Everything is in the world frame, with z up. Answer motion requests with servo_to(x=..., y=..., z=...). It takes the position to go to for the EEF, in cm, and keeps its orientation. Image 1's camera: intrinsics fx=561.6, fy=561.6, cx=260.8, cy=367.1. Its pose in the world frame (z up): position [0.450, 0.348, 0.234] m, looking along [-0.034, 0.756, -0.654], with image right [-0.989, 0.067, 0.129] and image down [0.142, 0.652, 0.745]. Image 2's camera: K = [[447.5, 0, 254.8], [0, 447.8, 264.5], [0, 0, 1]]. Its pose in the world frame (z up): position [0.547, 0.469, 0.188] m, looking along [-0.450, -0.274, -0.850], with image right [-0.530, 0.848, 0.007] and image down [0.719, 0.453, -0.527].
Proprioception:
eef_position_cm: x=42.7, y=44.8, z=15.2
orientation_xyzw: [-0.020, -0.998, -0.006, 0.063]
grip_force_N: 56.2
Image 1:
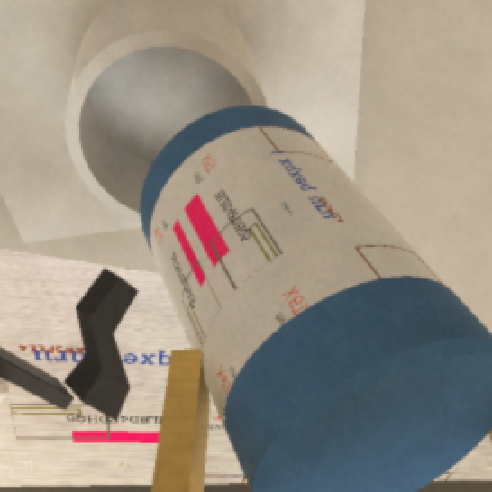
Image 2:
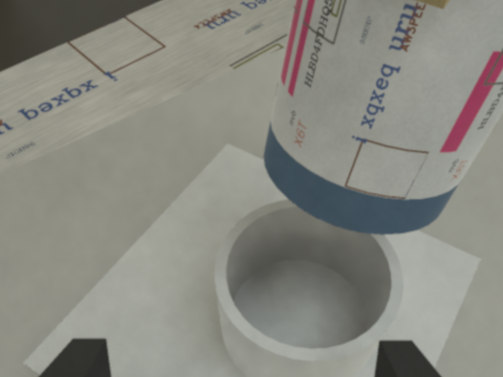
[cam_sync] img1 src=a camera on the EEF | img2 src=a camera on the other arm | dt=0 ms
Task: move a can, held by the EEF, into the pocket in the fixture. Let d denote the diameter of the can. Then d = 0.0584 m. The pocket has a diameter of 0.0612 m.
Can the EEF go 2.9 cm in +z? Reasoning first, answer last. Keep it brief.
Now at x=42.7, y=44.8, z=15.2
Move by x=0.0, y=0.0, z=2.9
x: 42.7 + 0.0 = 42.7
y: 44.8 + 0.0 = 44.8
z: 15.2 + 2.9 = 18.1
So: servo_to(x=42.7, y=44.8, z=18.1)
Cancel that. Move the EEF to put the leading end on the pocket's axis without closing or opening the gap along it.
servo_to(x=44.5, y=44.6, z=15.2)
